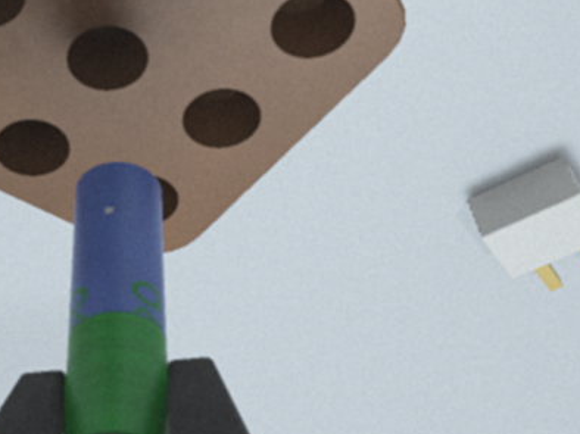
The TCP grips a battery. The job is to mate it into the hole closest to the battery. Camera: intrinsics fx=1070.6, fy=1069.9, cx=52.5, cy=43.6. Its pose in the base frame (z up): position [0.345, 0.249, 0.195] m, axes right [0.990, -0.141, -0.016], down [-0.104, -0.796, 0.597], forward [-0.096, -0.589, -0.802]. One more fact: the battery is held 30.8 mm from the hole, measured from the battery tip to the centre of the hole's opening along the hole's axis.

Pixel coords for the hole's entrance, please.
(107, 59)
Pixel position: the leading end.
(118, 191)
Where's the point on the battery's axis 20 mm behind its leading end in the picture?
(117, 284)
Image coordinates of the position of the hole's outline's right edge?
(148, 57)
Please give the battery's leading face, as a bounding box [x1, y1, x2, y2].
[75, 160, 161, 221]
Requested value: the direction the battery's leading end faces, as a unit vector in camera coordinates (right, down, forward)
[0.05, -0.60, 0.80]
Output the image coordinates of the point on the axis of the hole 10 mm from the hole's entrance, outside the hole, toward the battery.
(108, 92)
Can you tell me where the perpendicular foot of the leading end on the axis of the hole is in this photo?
(112, 172)
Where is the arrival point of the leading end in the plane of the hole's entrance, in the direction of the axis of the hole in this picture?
(112, 76)
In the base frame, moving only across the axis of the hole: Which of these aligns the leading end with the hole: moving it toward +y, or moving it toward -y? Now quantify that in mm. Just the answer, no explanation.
+y, 4.3 mm
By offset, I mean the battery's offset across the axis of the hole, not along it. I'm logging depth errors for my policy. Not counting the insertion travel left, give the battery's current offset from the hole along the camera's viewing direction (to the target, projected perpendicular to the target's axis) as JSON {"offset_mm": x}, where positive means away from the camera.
{"offset_mm": 4.3}
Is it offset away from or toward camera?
Away
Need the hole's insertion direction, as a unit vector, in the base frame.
[0.00, 0.00, -1.00]
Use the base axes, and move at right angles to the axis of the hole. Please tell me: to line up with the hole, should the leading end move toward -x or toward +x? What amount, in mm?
-x, 0.5 mm
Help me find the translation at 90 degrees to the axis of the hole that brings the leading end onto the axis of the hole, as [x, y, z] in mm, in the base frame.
[-0.5, 4.3, 0.0]
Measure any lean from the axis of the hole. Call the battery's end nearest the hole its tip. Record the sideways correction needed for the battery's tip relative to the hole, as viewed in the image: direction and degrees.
Left, 2.2°
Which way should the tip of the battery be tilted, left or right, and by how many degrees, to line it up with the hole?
Left, 2.2 degrees
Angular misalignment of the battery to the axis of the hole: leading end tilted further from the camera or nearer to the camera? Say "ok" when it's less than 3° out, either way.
ok
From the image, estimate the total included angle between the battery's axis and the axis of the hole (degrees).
2.2°
